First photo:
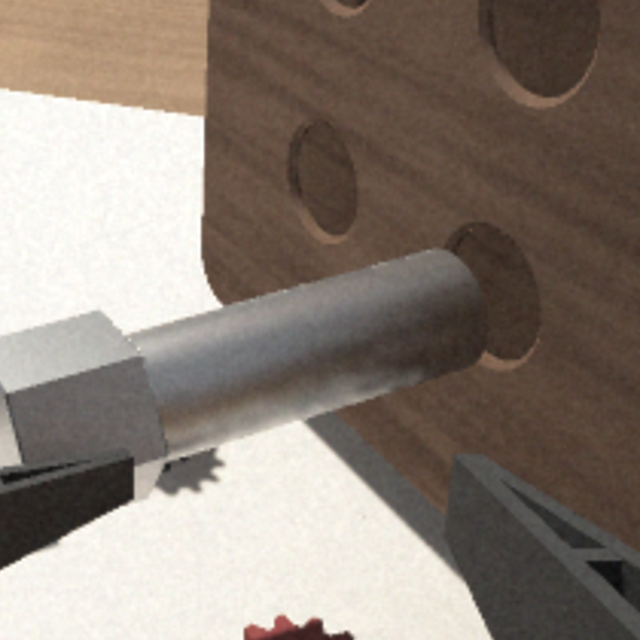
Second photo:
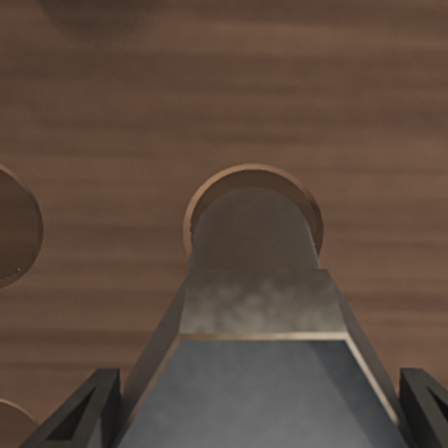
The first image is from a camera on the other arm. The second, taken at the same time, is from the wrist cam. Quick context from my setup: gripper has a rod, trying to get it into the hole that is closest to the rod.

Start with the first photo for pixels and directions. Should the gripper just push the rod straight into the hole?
Yes. It's lined up and straight, so push it straight in.
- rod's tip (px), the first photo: (447, 309)
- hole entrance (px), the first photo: (487, 296)
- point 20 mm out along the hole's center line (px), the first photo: (397, 320)
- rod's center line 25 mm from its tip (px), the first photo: (331, 343)
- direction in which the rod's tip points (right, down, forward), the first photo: [0.92, -0.25, 0.29]
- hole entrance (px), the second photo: (253, 233)
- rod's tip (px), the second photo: (252, 245)
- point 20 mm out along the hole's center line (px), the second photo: (254, 262)
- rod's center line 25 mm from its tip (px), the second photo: (254, 283)
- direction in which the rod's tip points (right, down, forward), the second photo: [0.00, -0.29, 0.96]
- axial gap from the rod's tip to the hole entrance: 9.2 mm
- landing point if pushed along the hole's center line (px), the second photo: (251, 232)
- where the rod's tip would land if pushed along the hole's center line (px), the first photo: (488, 298)
